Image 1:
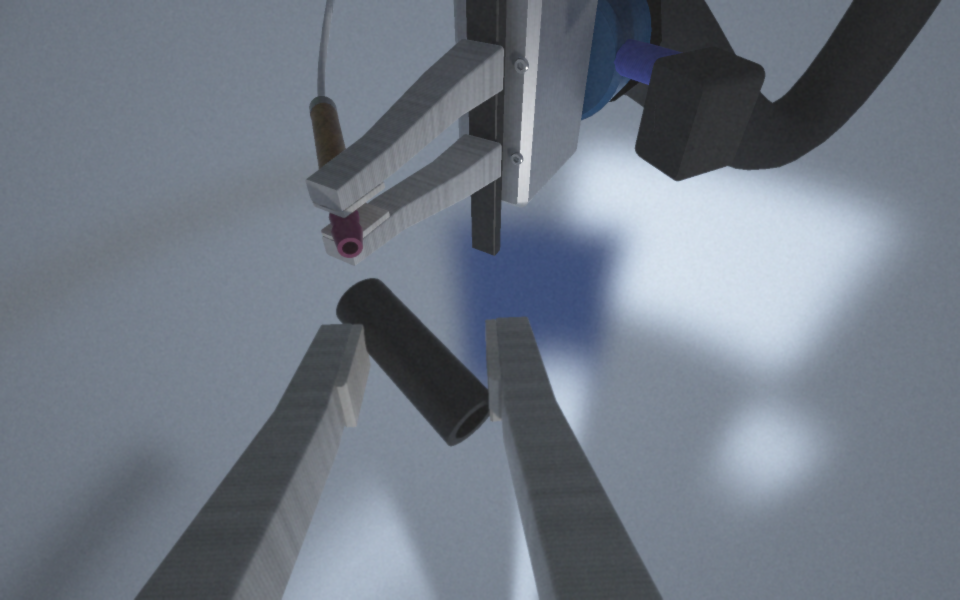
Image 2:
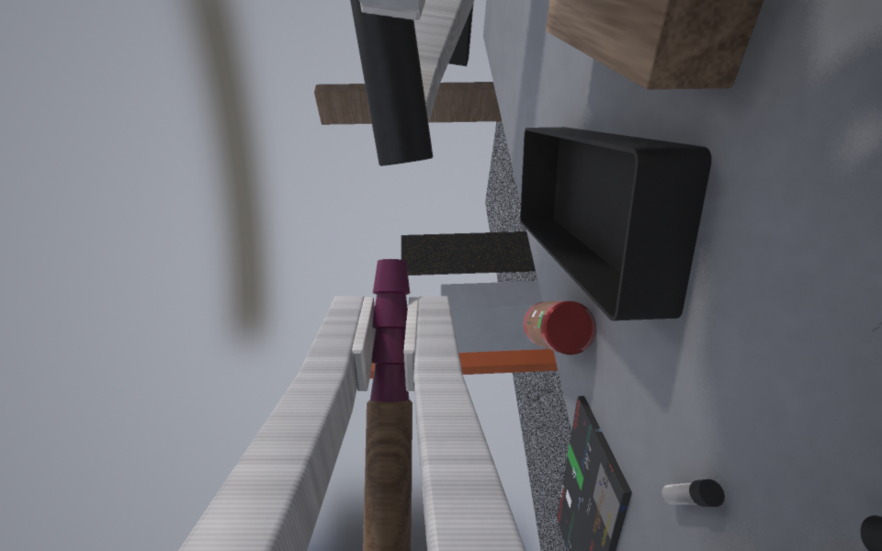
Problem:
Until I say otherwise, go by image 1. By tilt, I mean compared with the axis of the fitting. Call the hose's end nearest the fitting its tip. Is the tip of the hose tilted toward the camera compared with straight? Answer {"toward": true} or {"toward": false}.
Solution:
{"toward": true}
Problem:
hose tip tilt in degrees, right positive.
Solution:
-25
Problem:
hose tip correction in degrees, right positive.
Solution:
25
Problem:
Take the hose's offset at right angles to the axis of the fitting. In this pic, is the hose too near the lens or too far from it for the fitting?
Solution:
Too near
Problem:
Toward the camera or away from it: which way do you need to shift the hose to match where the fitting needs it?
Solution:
Away
